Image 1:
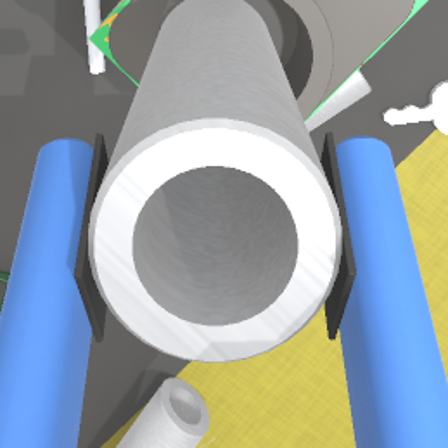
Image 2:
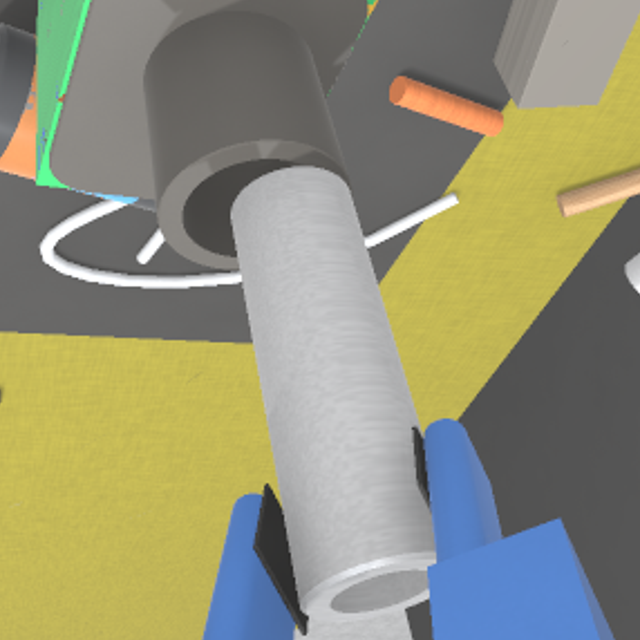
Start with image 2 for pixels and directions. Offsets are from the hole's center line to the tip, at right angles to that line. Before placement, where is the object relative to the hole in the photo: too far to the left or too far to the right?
It's too far to the right.
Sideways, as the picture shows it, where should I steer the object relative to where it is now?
Further left
